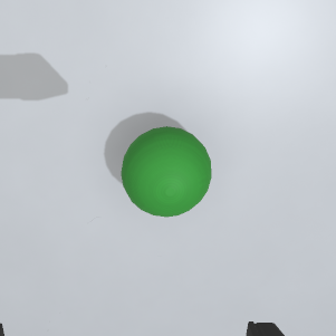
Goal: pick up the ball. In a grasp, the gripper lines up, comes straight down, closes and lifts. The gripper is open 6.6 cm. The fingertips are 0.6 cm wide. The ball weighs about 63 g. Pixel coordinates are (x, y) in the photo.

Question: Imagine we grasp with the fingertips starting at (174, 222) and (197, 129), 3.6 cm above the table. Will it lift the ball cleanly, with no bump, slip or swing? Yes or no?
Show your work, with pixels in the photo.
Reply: Way in: clear.
The fingers overlap it by 2.1 cm from their tips.
Width at the pads: 5.2 cm
Once gripped, the pads press on it about 20° from head-on.
Weight: about 63 g
Center of mass: (165, 172), 1.2 cm horizontally from the middle of where it's gripped
The pads can hold that.
Answer: Yes
